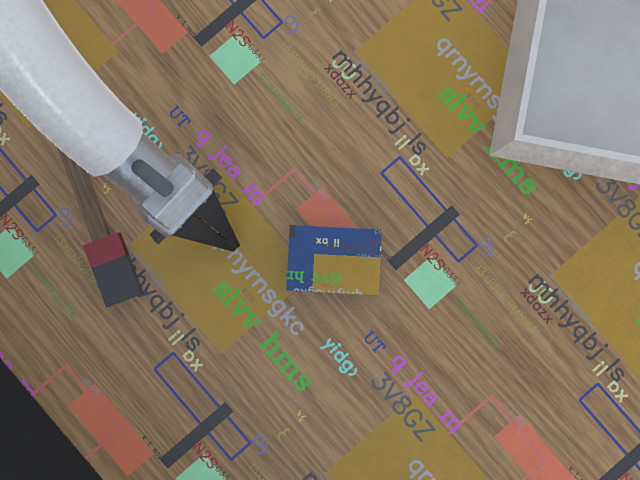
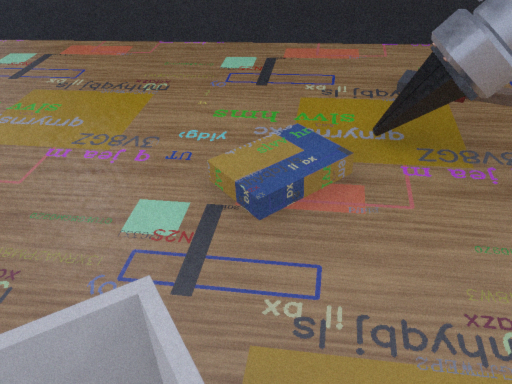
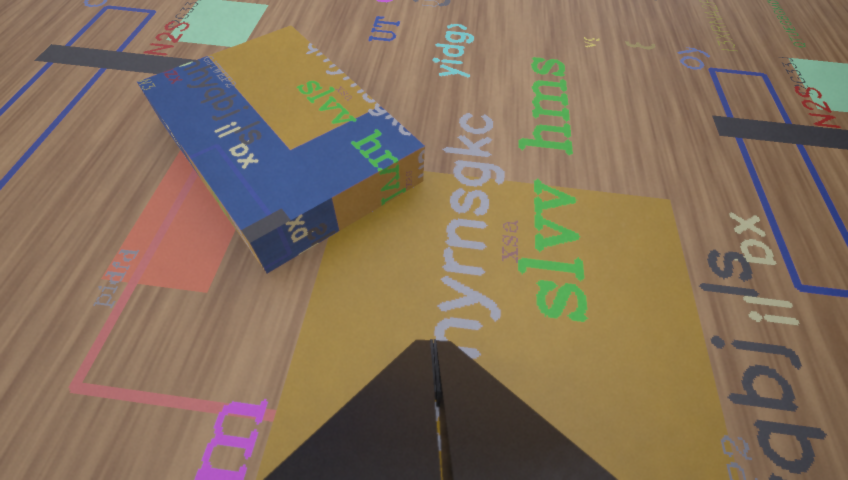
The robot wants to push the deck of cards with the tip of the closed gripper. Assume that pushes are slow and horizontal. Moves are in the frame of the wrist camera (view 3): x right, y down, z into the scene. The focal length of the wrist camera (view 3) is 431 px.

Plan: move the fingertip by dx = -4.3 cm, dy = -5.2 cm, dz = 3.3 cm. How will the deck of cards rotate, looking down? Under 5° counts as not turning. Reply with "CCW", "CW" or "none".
none
